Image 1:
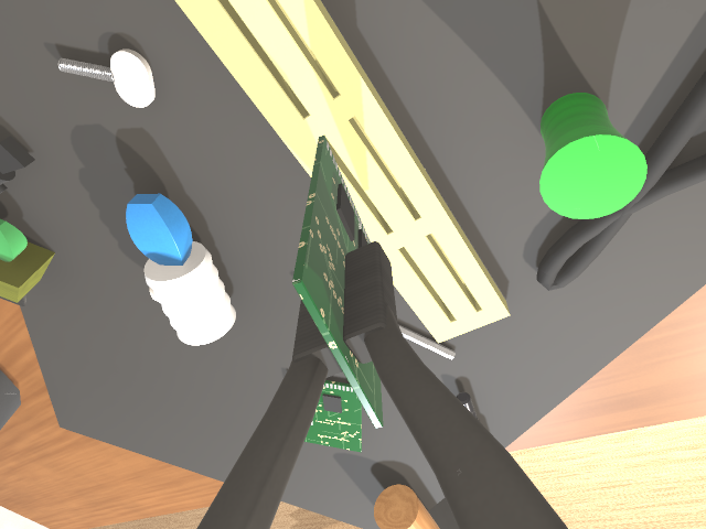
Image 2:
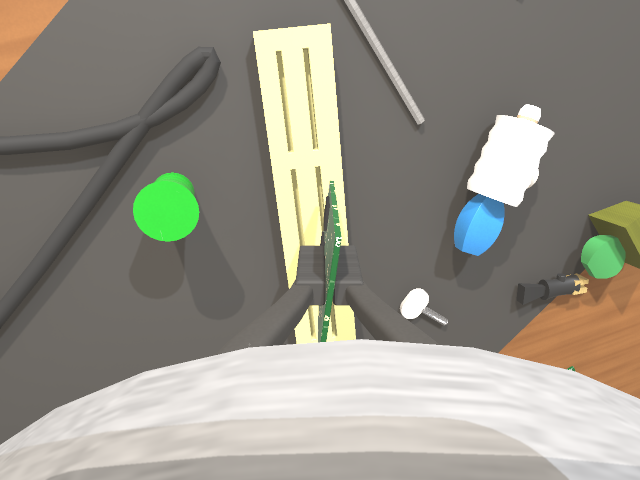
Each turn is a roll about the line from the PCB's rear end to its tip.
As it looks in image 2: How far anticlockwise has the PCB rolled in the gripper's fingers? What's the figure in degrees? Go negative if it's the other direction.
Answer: -7
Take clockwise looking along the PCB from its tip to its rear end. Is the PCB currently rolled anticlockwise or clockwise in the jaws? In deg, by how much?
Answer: anticlockwise, 7°
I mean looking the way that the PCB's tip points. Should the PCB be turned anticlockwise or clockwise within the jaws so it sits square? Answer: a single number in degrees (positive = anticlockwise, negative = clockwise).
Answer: 7
